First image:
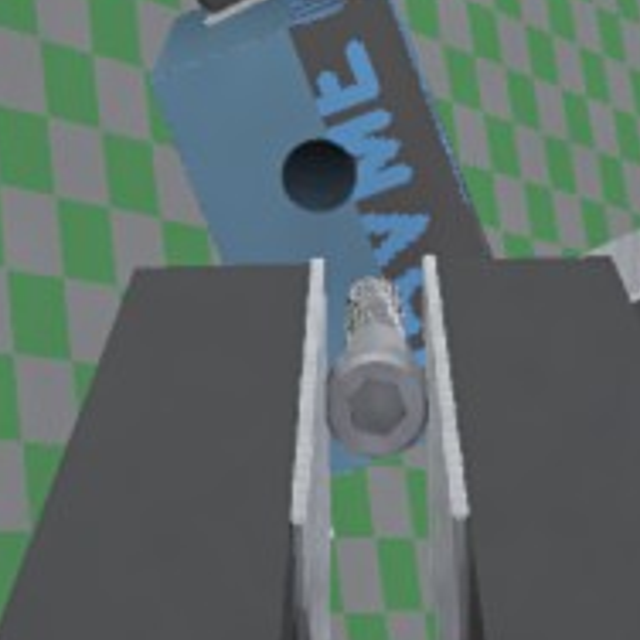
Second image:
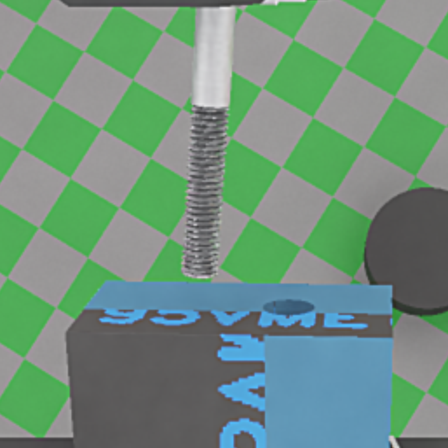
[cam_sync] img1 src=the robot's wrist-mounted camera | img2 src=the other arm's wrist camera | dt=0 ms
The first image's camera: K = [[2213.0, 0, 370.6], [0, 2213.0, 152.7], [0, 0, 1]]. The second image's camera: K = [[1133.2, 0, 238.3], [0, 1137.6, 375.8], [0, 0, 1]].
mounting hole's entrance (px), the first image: [319, 175]
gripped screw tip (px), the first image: [374, 302]
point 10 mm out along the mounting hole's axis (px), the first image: [319, 206]
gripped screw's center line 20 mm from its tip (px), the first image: [375, 359]
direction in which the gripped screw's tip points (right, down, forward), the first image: [0.00, -0.11, 0.99]
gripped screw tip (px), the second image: [199, 273]
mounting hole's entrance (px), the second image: [288, 307]
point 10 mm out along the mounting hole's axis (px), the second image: [288, 214]
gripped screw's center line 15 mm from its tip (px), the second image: [208, 130]
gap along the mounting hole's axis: 3.8 mm
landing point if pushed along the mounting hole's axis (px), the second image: [200, 307]
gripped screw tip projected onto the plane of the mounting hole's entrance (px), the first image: [373, 288]

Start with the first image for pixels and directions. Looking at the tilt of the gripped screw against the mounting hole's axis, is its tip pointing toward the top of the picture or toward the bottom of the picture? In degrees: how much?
5° down

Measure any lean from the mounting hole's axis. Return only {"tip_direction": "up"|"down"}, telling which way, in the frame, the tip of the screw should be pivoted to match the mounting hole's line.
{"tip_direction": "up"}

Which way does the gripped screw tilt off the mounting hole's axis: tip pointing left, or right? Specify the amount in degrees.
1° right

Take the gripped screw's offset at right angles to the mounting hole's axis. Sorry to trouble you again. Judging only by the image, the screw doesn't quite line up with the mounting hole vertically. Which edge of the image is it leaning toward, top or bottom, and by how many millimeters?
Bottom, 8.6 mm

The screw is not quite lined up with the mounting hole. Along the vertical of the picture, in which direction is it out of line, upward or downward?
Downward

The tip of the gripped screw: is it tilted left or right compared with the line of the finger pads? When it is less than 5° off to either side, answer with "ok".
ok

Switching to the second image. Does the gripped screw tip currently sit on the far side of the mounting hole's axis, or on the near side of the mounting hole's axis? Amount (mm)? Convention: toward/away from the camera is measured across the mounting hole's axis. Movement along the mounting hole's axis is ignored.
0.4 mm to the far side

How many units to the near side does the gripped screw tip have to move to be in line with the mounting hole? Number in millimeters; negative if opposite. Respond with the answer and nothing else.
+0.4

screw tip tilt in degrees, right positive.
-5

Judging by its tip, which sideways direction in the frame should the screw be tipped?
Right
